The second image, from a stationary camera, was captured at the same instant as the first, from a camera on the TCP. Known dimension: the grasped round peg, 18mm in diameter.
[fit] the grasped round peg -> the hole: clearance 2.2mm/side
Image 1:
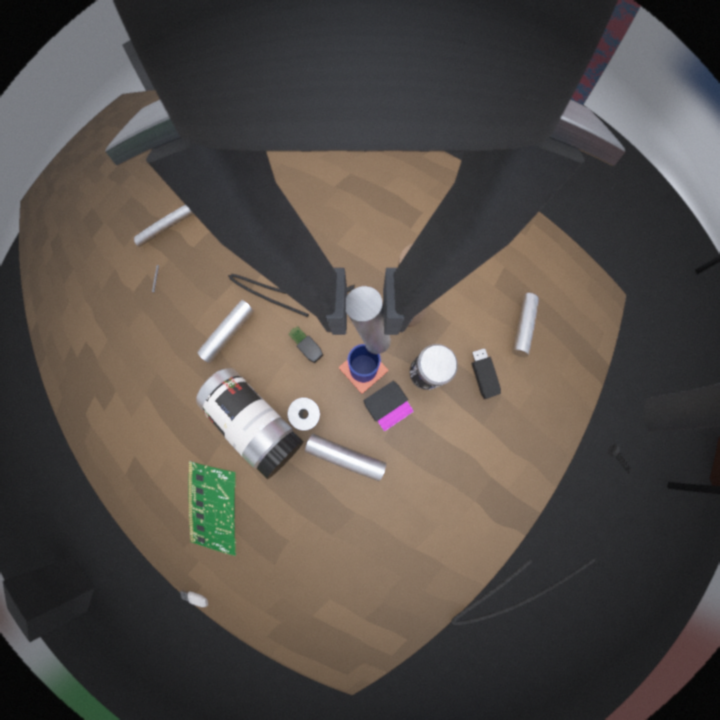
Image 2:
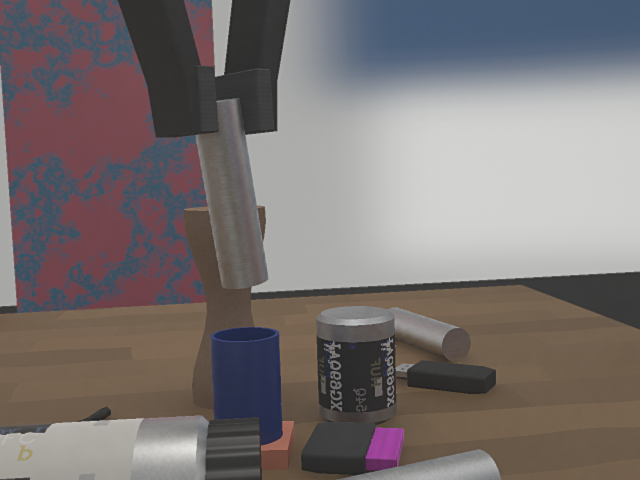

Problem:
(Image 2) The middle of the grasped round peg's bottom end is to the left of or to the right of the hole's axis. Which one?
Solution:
right

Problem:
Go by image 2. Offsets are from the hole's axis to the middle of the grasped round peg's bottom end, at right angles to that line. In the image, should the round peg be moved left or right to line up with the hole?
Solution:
Left

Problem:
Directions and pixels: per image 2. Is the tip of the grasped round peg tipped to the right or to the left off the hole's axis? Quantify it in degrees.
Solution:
7° right

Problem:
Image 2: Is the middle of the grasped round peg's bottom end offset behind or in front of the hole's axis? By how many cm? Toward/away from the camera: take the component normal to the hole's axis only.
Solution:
1.33 cm behind

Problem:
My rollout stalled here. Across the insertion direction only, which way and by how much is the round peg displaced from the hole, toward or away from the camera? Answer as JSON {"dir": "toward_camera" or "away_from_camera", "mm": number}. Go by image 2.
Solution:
{"dir": "away_from_camera", "mm": 13.3}

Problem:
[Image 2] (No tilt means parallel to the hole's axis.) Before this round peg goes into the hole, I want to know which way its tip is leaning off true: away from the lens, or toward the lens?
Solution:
Away from the lens

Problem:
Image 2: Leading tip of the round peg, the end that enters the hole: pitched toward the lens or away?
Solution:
Away

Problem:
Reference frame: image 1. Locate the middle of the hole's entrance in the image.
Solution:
(364, 359)

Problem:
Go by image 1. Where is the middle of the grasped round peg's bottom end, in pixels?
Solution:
(377, 341)

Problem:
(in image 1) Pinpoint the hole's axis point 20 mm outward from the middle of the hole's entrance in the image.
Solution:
(364, 353)

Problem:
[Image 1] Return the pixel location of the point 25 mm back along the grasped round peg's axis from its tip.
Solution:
(373, 330)

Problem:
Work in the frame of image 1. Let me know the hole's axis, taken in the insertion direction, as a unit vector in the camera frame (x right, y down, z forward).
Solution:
[-0.02, 0.19, 0.98]

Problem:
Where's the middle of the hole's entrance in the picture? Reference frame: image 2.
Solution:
(244, 334)

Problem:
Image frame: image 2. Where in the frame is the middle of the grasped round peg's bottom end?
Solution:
(245, 281)

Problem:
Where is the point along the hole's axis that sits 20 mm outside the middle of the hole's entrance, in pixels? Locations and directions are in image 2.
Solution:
(242, 280)

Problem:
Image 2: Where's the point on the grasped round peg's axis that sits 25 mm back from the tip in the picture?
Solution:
(234, 217)

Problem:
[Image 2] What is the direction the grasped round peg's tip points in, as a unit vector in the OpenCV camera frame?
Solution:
[0.14, 0.97, 0.22]

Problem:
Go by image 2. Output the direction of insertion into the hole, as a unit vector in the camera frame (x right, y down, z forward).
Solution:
[0.03, 0.99, 0.10]

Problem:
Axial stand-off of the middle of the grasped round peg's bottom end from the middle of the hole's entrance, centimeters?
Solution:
1.73 cm

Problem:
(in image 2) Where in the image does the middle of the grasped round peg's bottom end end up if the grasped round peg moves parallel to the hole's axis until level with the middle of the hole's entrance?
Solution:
(247, 326)

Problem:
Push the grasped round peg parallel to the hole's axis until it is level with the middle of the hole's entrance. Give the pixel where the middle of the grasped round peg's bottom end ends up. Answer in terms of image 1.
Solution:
(376, 347)

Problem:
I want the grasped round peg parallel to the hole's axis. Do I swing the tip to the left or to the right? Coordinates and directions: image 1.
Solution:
left
